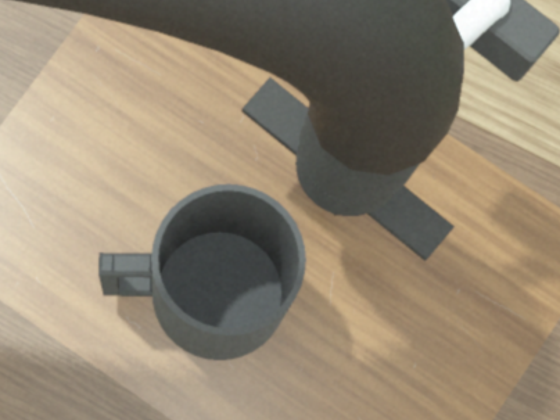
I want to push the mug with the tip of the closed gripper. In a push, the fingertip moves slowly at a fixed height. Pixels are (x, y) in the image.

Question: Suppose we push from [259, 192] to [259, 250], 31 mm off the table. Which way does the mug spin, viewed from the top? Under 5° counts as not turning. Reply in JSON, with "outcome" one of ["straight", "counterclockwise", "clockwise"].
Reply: {"outcome": "clockwise"}
